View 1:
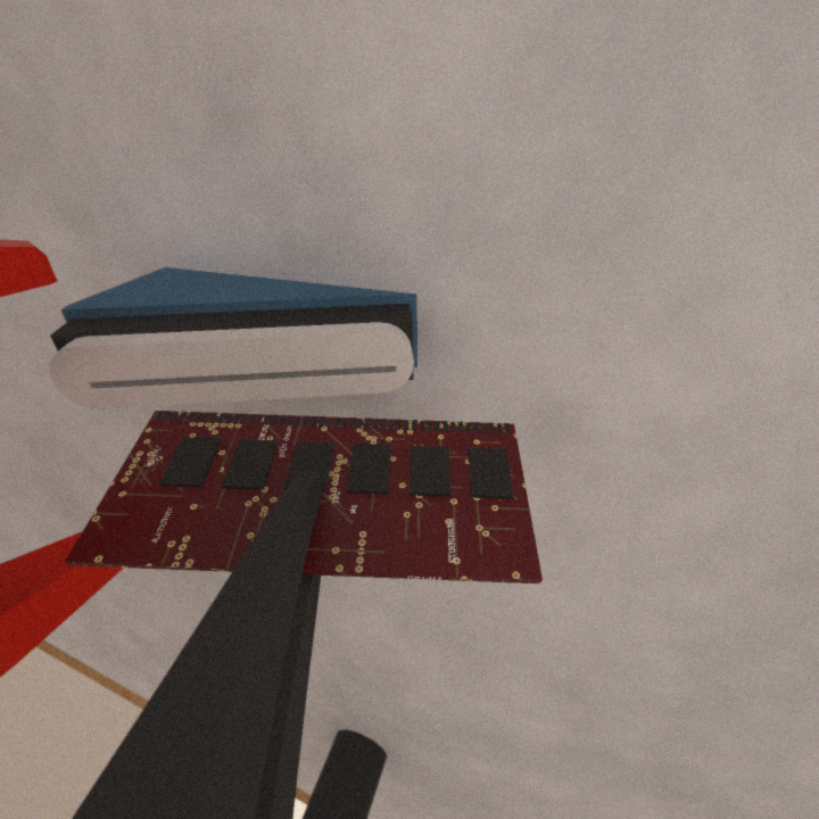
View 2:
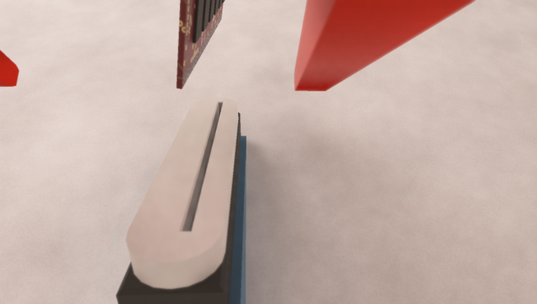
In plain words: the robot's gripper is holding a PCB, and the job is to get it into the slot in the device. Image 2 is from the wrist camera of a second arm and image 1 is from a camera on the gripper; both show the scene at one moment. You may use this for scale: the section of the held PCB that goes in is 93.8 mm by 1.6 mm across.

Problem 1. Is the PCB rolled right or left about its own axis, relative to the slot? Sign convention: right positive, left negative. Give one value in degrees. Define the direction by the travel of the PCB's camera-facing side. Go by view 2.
-2
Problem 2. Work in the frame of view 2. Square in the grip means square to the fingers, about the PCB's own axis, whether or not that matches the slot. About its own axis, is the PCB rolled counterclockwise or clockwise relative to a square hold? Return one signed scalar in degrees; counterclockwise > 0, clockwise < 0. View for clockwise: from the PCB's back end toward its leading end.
-1
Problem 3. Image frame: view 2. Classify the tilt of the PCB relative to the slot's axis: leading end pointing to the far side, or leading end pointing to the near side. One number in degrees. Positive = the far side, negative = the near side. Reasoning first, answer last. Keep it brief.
If it were straight, the PCB would be seen about 82° from end-on
It's seen about 74° from end-on
Its back end leans 82 - 74 = 8° to the near side, so its leading end points to the far side
Final answer: +8
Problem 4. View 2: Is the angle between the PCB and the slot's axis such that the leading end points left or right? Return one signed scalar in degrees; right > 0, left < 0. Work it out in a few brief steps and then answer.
Leading end at (205, 43)
10 mm back along its center line: (208, 17)
If it were straight, that would be at (203, 16)
The difference has a component of 4.3 px right
At about 2.65 px/mm, that's 4.3 / 2.65 = 1.6 mm
Its back end leans asin(1.6 / 10) = 9° that way, so its leading end points left
Final answer: -9
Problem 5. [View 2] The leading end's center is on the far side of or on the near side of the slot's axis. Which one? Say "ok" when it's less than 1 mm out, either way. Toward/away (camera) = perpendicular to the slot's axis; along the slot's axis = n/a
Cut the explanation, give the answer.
far side
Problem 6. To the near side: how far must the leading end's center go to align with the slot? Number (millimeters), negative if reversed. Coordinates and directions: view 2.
+29.6
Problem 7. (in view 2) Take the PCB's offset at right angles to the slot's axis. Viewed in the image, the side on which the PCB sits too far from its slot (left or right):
Right
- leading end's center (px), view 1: (334, 418)
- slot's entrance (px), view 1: (245, 377)
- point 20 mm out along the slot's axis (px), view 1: (230, 413)
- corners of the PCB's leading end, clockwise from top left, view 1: (164, 410), (504, 422), (503, 426), (166, 414)
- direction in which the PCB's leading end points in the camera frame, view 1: [0.03, -0.70, 0.72]
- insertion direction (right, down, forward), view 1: [-0.09, -0.55, 0.83]
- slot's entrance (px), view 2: (209, 142)
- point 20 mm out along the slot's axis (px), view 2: (205, 87)
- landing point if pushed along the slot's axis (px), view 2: (211, 114)
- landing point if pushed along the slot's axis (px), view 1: (339, 365)
